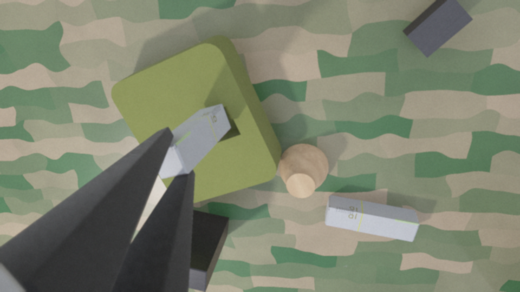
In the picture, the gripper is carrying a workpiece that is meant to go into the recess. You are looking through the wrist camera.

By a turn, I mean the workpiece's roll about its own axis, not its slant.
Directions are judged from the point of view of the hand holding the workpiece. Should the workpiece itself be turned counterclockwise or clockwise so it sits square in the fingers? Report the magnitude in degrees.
counterclockwise, 5°
